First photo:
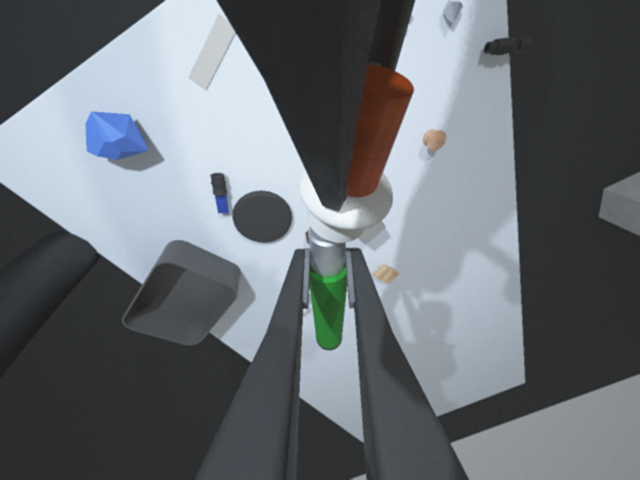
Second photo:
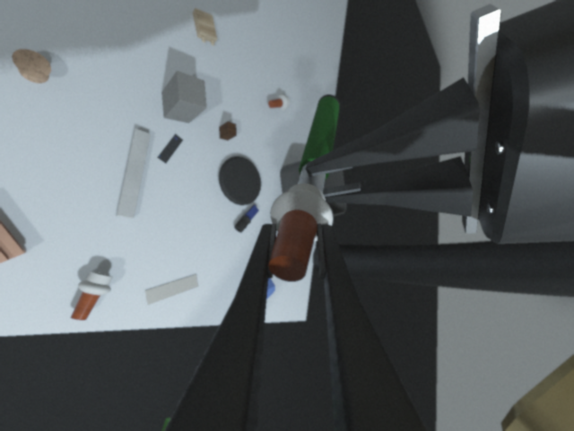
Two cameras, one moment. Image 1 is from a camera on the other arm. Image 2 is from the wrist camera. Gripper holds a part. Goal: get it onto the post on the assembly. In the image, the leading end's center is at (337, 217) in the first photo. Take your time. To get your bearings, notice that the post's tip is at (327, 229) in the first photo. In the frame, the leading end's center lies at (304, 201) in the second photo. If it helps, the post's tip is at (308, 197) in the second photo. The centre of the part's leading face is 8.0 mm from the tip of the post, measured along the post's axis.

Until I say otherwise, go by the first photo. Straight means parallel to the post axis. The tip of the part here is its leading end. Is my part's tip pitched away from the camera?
Yes.

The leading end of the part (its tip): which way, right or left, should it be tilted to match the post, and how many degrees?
Right, 11°

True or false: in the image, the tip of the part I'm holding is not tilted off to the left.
False

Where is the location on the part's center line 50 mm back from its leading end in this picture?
(377, 95)

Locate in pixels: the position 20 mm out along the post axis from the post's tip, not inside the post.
(327, 194)

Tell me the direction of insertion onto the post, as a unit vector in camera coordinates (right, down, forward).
[0.03, 0.64, 0.77]

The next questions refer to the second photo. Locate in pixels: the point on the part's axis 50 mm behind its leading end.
(288, 263)

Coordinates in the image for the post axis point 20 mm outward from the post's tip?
(302, 220)

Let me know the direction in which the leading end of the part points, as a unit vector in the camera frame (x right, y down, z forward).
[0.20, -0.59, 0.79]

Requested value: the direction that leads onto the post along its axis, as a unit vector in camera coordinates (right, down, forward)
[0.21, -0.74, 0.64]

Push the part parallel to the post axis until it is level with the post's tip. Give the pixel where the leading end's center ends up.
(307, 192)

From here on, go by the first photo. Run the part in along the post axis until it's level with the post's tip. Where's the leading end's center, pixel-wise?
(336, 230)
